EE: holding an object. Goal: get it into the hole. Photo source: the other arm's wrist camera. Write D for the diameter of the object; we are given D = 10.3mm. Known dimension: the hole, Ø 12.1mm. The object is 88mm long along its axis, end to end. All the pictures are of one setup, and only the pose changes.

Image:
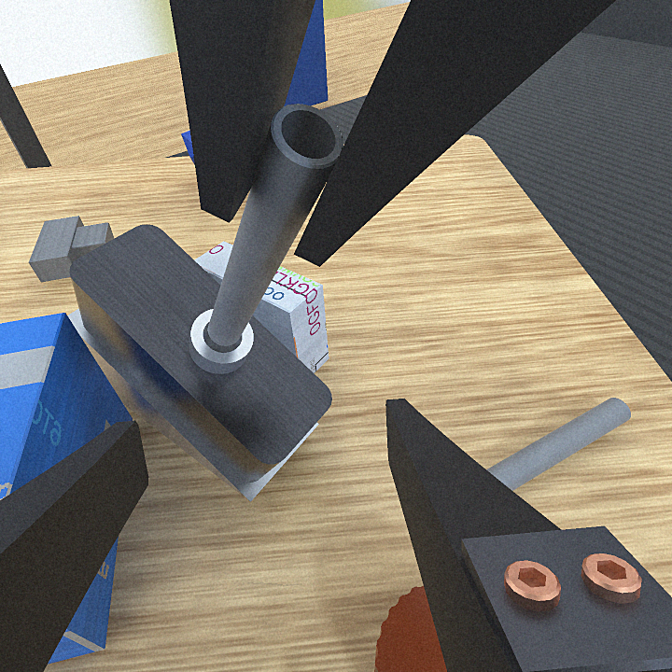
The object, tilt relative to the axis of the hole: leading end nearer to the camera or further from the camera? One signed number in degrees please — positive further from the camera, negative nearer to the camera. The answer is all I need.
9
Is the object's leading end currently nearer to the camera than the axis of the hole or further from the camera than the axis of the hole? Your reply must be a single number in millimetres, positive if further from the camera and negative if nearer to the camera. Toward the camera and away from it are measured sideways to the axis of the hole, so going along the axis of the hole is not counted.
0.6
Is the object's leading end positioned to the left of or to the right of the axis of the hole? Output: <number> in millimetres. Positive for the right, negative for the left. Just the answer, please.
0.1
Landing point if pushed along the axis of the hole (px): (223, 333)

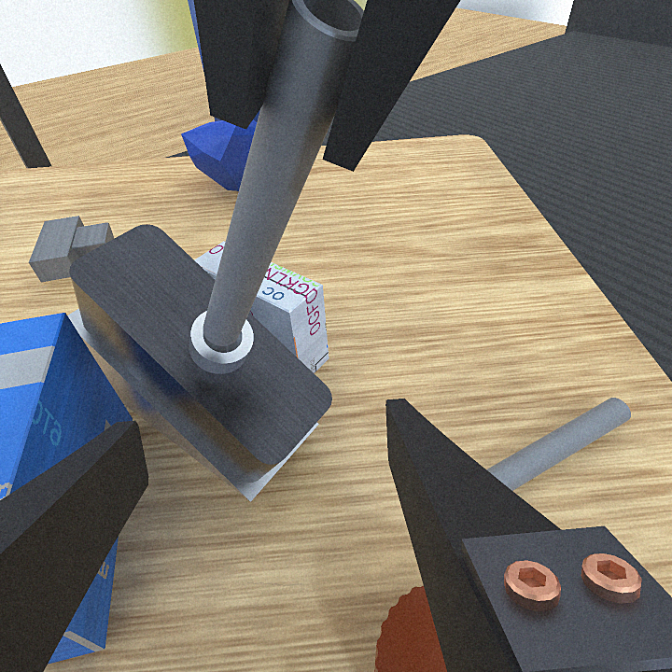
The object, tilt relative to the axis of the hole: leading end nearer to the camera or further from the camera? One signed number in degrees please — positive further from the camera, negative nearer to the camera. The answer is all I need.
0
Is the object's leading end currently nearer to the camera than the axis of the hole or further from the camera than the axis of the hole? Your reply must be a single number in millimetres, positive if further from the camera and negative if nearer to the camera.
-5.1
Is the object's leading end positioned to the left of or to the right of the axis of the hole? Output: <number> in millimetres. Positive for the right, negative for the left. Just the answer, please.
-0.8
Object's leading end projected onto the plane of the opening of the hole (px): (215, 348)
